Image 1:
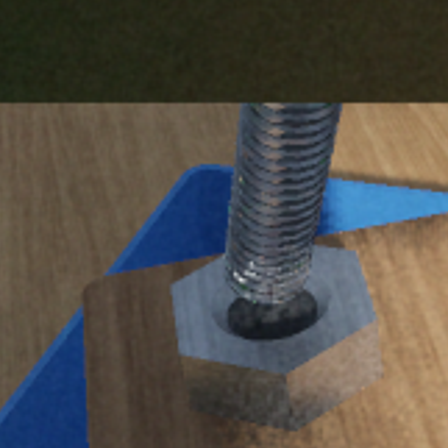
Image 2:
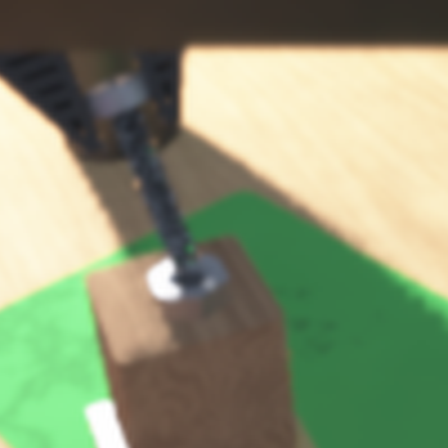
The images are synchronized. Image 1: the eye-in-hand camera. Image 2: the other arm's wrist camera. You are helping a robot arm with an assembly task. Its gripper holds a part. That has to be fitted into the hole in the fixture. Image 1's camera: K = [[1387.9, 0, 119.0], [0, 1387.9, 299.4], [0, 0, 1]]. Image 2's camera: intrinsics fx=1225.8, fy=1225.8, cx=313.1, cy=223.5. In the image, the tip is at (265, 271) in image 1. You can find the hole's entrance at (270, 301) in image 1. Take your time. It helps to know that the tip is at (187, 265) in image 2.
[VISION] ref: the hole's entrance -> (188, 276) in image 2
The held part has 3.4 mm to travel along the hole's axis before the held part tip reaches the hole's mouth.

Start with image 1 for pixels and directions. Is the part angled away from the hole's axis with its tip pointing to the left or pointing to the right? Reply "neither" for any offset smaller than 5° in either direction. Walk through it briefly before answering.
Tip at (265, 271)
20 mm back along its center line: (287, 129)
If it were straight, that would be at (235, 83)
The difference has a component of 43.5 px to the right
At about 12.34 px/mm, that's 43.5 / 12.34 = 3.5 mm
Its upper end leans asin(3.5 / 20) = 10° that way, so its tip points to the left
So: left
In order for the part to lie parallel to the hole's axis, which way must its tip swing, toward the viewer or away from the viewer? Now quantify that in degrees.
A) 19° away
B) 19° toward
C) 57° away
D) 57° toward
B
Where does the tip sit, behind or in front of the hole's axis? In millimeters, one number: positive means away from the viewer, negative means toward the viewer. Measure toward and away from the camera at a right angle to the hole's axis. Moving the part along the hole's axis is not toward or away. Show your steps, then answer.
Image 1: tip at (265, 271), hole at (270, 301)
Image 2: tip at (187, 265), hole at (188, 276)
Let g be the gap along the axis, d the offset away from image 1's camera, and s the offset to the right in image 1
s ≈ 0.0 mm
In image 1 it looks 2.8 mm out along the axis: 0.78 g + 0.63 d = 2.8
In image 2 it looks 2.7 mm out along the axis: 0.83 g - 0.55 d - 0.09 s = 2.7
Solving: g = 3.4 mm, d = 0.2 mm
So: +0.2
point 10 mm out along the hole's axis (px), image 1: (256, 214)
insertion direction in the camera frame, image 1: [0.19, 0.77, 0.61]
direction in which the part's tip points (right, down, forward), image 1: [0.00, 0.55, 0.83]
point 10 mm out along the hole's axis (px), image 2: (183, 242)
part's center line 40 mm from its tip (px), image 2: (125, 116)
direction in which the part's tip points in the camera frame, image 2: [0.34, 0.90, 0.28]
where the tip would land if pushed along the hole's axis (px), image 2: (188, 276)
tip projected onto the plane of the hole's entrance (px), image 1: (269, 299)
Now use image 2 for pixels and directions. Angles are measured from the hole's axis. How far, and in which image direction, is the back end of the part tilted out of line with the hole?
13° to the left
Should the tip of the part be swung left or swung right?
It should be swung left.
